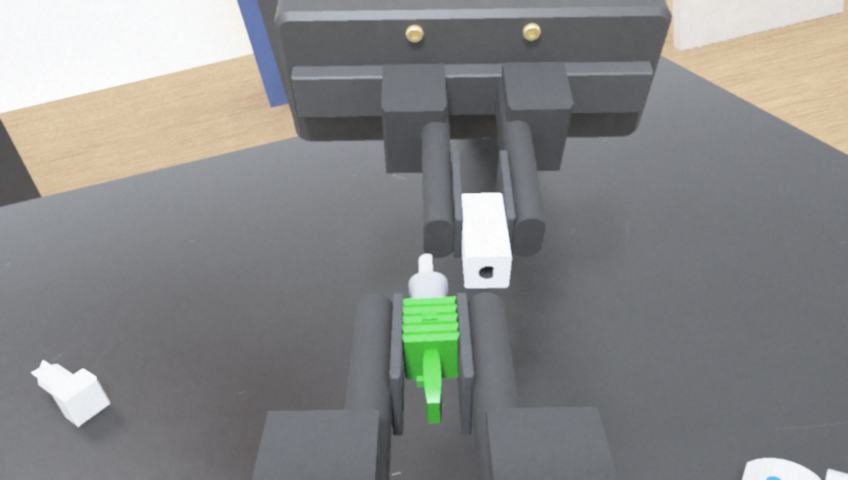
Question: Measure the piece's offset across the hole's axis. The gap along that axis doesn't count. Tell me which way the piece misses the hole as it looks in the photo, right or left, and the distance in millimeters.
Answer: Left, 14 millimeters
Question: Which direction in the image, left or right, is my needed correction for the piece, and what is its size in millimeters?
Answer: Right, 14 mm
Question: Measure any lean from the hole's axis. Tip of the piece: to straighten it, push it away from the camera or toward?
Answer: Toward
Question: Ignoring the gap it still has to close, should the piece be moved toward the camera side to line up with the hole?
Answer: No
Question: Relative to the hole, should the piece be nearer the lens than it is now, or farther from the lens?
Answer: Farther
